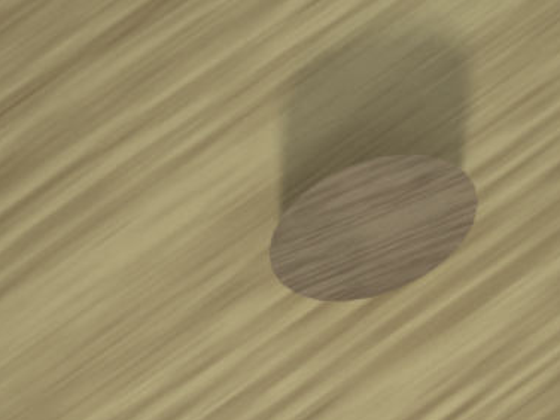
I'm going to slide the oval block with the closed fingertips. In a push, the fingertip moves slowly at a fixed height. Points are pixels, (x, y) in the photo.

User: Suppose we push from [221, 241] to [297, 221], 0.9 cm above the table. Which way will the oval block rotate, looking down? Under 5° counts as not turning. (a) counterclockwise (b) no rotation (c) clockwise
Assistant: b
